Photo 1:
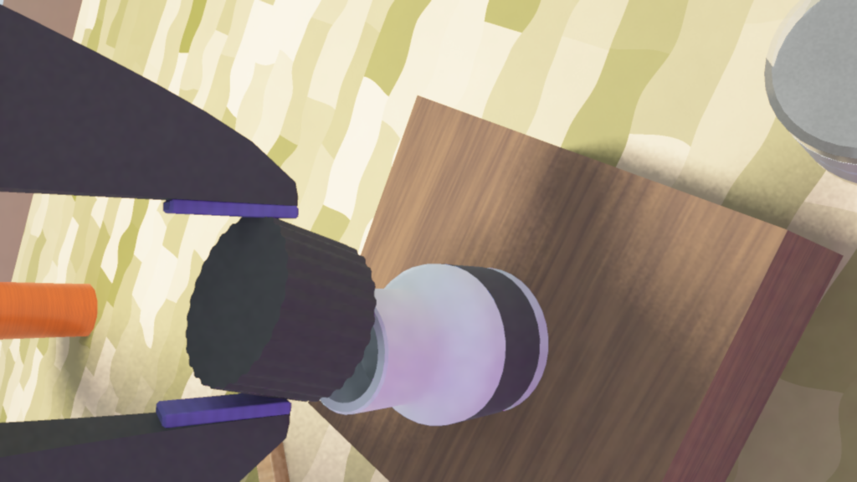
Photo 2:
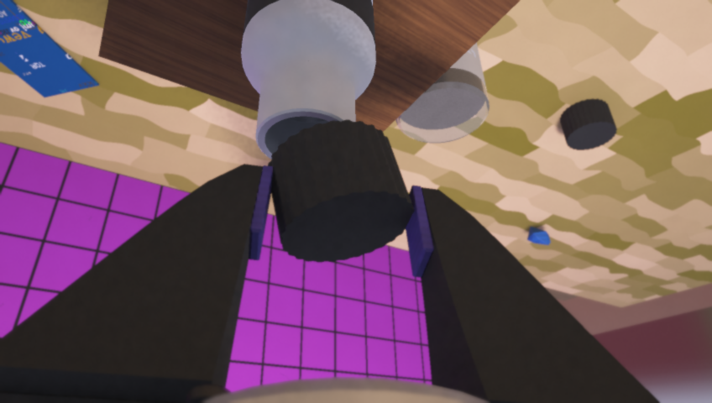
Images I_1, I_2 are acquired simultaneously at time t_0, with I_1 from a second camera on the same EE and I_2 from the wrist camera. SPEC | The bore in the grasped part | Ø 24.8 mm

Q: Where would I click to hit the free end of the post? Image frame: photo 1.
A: (341, 350)
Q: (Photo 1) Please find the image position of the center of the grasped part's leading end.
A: (320, 320)
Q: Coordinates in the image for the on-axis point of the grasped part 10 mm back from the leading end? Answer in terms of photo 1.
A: (276, 308)
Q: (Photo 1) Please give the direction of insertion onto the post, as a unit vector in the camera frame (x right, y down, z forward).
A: [0.64, 0.08, 0.77]
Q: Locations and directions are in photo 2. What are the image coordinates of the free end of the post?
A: (306, 142)
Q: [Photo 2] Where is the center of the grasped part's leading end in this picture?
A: (330, 163)
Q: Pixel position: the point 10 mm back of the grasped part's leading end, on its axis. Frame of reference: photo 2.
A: (339, 197)
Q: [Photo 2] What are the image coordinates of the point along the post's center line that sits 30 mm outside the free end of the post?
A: (301, 257)
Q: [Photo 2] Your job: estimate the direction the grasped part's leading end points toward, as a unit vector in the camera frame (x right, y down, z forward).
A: [-0.24, -0.83, 0.51]
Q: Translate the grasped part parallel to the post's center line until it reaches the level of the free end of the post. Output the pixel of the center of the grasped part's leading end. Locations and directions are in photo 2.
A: (330, 144)
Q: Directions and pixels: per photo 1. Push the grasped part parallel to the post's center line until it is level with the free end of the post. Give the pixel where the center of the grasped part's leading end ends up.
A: (342, 319)
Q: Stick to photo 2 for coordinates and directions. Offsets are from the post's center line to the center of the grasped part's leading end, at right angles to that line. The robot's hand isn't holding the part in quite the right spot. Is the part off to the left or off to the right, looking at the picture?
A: It's off to the right.
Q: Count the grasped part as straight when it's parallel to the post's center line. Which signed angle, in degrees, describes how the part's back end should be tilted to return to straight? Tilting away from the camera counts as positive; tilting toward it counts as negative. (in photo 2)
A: +3°
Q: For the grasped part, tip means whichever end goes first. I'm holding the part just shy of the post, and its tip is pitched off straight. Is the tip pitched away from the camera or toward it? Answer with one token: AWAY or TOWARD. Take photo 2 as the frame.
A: AWAY
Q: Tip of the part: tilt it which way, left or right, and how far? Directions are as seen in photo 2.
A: 13° to the right
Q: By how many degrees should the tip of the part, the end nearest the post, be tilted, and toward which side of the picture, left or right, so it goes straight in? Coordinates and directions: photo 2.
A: 13° to the right
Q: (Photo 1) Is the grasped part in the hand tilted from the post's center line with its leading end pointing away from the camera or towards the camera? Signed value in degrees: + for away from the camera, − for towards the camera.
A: -2
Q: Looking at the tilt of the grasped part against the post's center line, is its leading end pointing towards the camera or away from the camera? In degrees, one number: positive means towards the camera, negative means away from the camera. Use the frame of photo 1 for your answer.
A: 2
